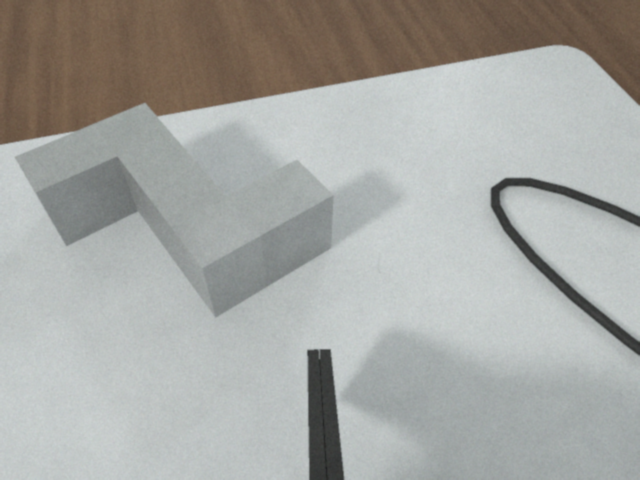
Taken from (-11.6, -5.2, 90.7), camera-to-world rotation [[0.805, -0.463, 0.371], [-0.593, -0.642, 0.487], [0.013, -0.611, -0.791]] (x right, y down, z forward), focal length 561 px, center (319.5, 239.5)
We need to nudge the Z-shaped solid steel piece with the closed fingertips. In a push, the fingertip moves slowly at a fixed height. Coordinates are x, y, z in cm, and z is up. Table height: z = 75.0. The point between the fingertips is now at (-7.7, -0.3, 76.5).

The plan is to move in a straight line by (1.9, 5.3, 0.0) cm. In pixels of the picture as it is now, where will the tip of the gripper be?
(270, 222)

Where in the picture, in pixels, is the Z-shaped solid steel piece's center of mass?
(178, 204)

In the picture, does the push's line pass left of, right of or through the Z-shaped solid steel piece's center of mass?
Right of it

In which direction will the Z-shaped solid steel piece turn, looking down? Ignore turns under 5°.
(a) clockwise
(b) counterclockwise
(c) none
b

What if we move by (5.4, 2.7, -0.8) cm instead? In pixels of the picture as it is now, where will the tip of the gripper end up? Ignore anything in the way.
(399, 239)

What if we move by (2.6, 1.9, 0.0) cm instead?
(351, 284)
